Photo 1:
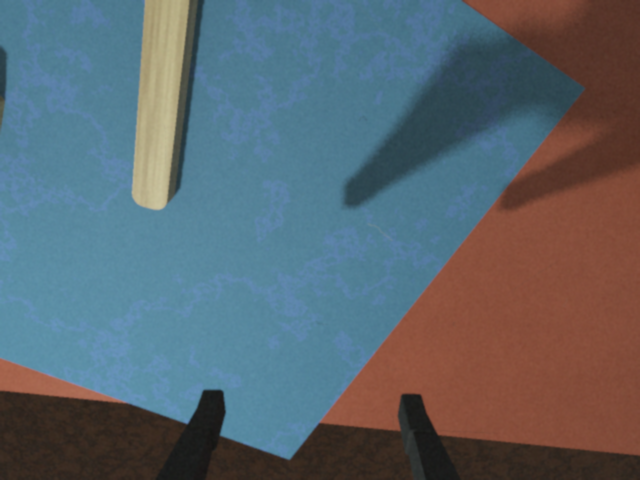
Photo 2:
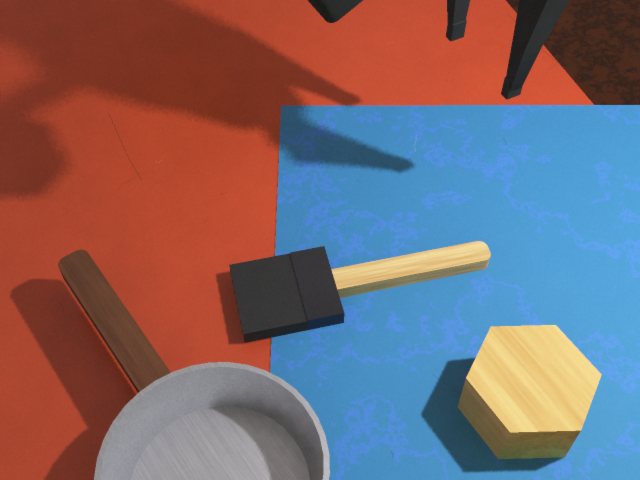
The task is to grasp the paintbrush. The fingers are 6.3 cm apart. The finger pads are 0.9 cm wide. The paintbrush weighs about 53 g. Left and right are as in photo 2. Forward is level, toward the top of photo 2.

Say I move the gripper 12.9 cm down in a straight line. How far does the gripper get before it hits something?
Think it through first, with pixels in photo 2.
Path of the gripper's tip: [481, 64] to [457, 183]
Height above the table: 10.4 cm to -2.5 cm
After 10.5 cm, a finger hits the table at [435, 141].
Answer: About 10.5 cm
